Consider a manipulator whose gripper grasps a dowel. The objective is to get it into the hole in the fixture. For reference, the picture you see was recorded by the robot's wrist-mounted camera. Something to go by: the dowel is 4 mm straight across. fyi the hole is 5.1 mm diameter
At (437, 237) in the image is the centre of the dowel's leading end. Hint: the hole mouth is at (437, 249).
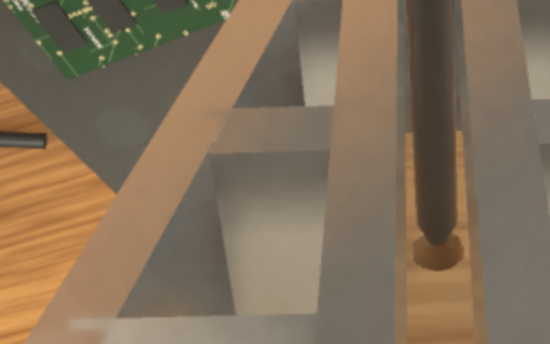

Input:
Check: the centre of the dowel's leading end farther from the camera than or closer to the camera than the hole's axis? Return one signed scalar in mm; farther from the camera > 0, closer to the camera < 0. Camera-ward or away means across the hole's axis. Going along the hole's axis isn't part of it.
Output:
-0.5
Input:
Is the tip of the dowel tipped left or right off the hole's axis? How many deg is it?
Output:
0°
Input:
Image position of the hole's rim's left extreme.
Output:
(412, 250)
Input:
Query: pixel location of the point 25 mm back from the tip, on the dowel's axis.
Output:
(430, 37)
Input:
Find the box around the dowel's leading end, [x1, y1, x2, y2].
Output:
[426, 228, 448, 245]
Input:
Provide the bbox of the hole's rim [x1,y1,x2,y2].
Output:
[412, 230, 462, 269]
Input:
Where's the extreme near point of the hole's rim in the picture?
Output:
(438, 269)
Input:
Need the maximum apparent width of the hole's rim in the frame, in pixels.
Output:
51 px
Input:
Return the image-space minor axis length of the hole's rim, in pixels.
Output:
40 px
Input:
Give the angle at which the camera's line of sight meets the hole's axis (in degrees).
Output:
41°
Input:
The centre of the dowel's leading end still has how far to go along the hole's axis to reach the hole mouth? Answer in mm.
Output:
2.4 mm
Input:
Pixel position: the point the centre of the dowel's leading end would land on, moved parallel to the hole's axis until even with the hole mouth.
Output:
(438, 253)
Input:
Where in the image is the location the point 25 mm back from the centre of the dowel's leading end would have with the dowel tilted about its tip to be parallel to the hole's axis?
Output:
(430, 38)
